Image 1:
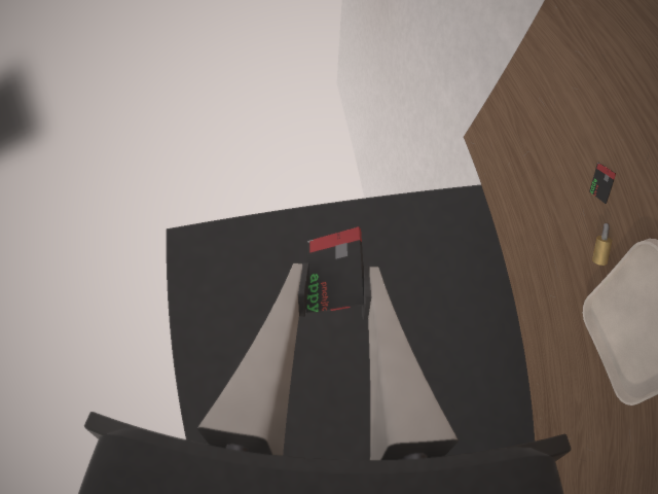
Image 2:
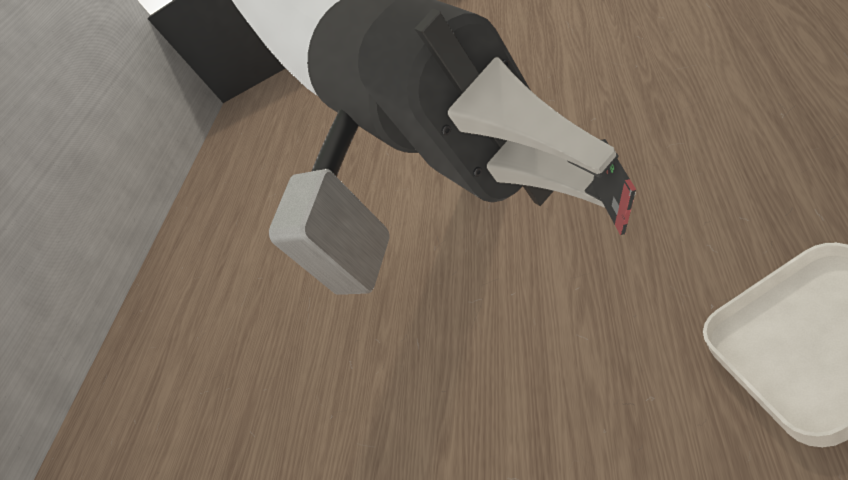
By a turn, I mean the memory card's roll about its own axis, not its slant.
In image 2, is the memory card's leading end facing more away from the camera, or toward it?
Toward

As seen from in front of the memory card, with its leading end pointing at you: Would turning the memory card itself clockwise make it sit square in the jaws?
No

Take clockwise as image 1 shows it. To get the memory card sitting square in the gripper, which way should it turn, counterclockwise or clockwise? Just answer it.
Clockwise

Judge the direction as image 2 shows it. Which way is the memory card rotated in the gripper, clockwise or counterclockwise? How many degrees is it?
28° clockwise
